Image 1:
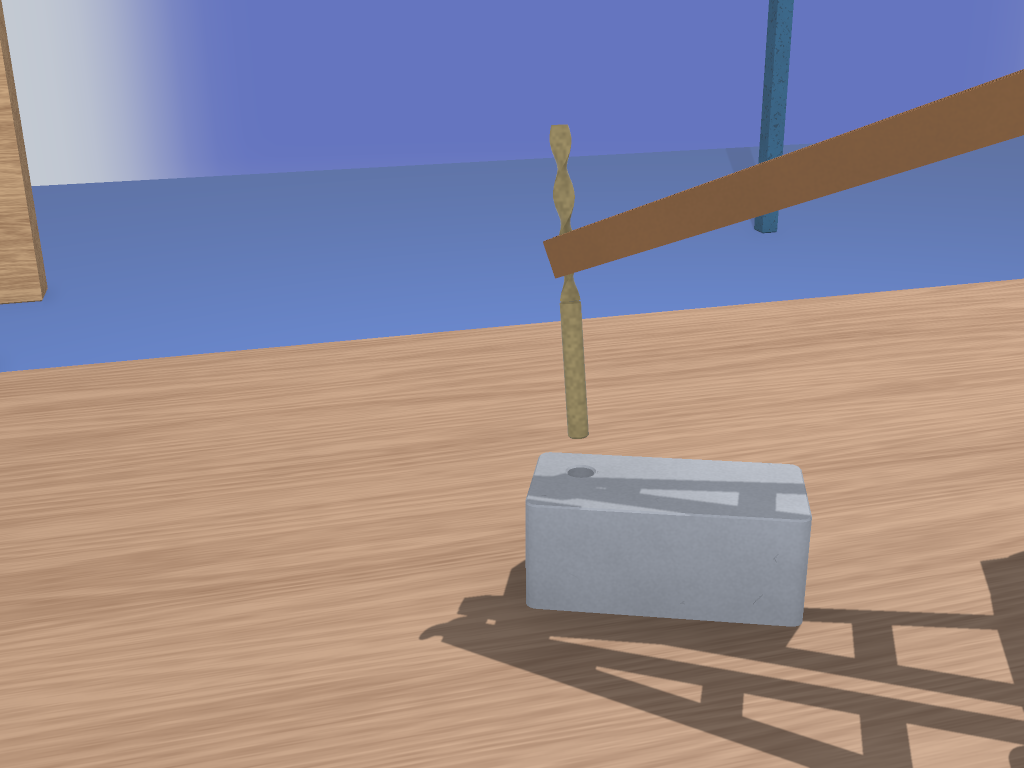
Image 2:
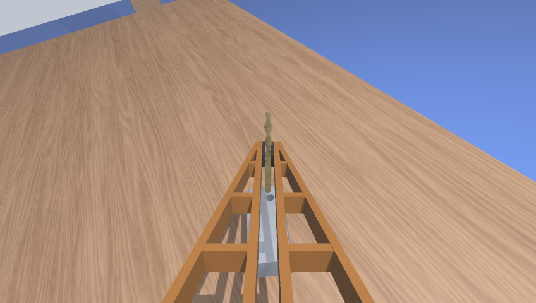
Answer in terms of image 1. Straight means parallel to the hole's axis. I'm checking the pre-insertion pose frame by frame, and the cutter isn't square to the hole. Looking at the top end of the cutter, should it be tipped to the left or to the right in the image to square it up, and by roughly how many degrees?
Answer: To the right, about 4°
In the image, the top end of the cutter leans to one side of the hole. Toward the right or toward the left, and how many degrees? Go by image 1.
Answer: Toward the left, 4°
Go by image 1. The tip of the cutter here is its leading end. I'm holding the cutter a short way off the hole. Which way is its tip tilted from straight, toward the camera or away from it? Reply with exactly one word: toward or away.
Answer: toward
